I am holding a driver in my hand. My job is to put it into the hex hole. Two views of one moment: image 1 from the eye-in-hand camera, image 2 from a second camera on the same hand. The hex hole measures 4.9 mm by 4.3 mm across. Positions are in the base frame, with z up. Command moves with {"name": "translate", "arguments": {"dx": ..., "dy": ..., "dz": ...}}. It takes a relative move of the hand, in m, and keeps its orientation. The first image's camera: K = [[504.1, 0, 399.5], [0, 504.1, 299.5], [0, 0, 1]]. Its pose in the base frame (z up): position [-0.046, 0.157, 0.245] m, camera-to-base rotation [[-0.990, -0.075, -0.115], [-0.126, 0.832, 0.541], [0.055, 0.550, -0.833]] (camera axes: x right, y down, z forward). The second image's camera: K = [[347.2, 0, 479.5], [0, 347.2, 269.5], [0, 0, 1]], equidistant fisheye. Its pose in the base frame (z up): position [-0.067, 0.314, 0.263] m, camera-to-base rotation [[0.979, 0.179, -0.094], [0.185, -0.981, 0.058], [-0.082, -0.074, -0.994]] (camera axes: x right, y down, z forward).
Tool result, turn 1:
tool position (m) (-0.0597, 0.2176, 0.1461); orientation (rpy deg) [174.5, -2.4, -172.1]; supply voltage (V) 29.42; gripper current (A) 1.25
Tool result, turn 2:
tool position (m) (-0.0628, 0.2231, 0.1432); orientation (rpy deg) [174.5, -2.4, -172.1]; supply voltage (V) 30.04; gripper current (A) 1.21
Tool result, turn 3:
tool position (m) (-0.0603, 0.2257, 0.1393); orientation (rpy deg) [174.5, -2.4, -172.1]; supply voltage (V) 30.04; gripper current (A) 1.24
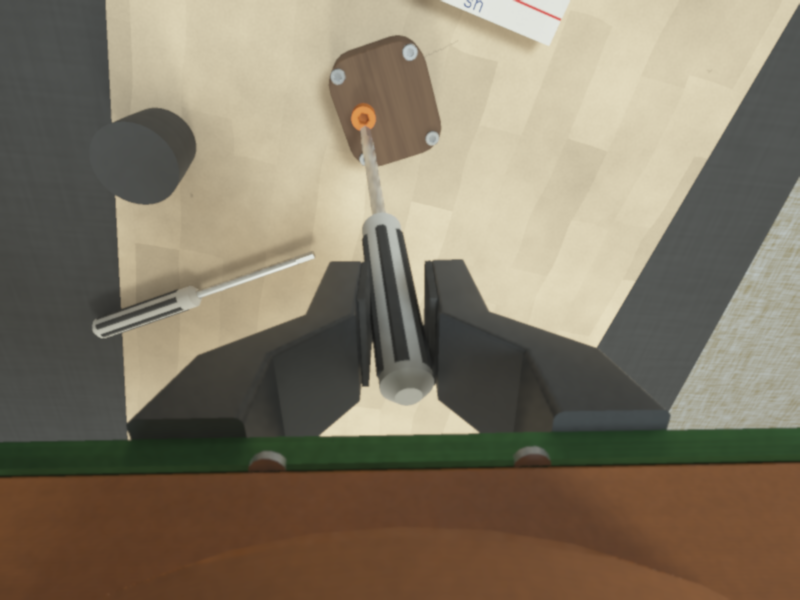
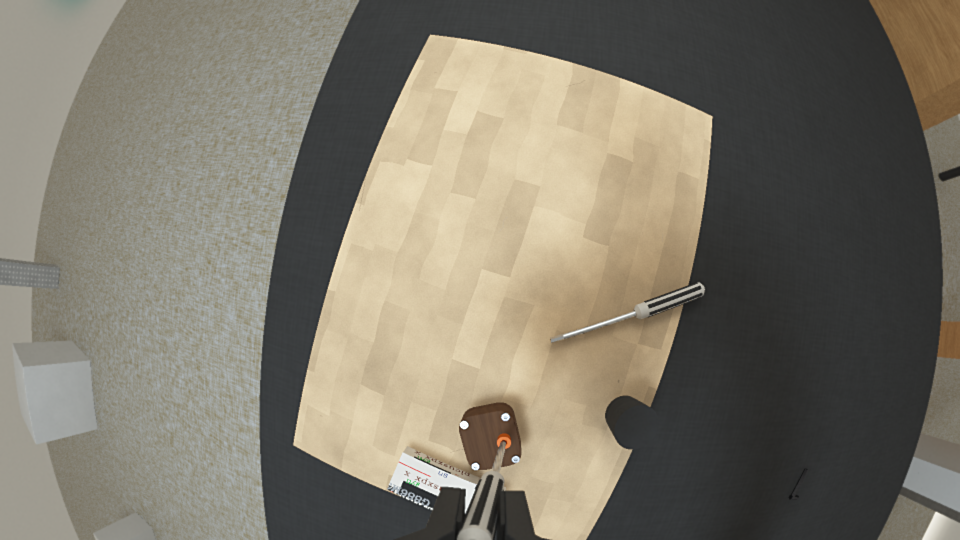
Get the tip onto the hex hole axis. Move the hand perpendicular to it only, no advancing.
{"name": "translate", "arguments": {"dx": 0.0010, "dy": -0.0025, "dz": 0.0000}}
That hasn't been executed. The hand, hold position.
{"name": "translate", "arguments": {"dx": 0.0000, "dy": 0.0000, "dz": 0.0000}}
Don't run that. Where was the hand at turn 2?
(-0.0628, 0.2231, 0.1432)
